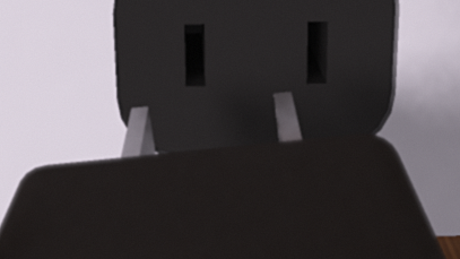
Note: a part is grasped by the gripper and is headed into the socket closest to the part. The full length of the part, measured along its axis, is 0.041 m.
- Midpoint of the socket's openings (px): [256, 54]
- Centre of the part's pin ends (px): [215, 130]
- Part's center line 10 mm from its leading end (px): [215, 190]
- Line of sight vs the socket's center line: 22°
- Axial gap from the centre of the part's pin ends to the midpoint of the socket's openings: 12.2 mm
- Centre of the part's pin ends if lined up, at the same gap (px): [268, 105]
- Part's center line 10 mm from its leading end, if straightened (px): [220, 190]
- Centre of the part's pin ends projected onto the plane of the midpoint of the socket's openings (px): [210, 76]
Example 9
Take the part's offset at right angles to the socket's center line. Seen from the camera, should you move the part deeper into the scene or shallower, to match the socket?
Shallower
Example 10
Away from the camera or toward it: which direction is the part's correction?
Toward the camera.
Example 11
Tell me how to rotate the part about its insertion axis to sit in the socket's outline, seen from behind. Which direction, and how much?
Clockwise, 6 degrees
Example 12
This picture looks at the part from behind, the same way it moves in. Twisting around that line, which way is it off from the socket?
Counterclockwise.
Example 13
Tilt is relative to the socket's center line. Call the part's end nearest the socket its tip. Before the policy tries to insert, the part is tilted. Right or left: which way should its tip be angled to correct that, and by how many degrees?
Left, 2 degrees
